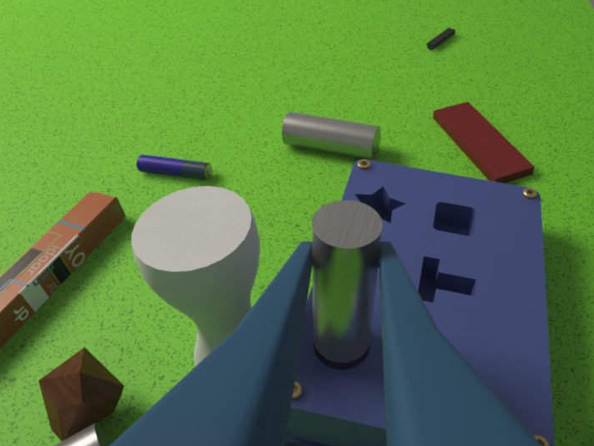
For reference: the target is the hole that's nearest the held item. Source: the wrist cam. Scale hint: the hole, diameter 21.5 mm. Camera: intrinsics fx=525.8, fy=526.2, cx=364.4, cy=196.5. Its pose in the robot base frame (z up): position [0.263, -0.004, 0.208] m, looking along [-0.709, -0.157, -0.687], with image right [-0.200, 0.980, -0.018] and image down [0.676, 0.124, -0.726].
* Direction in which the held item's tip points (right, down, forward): [-0.05, 0.76, 0.64]
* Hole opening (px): (341, 343)

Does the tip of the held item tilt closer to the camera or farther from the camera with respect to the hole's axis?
Closer

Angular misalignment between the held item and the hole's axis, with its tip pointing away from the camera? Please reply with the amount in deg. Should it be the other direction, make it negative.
-4
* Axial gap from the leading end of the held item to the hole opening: 4.2 mm

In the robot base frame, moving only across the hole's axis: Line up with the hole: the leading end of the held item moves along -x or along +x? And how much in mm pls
0.1 mm -x
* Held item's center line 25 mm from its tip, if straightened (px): (343, 298)
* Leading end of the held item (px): (342, 337)

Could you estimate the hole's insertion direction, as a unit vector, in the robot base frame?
[0.00, -0.07, -1.00]

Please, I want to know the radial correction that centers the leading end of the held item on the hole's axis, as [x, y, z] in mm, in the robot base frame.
[-0.1, 0.1, 0.0]
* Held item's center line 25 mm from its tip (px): (344, 293)
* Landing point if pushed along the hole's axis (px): (341, 343)
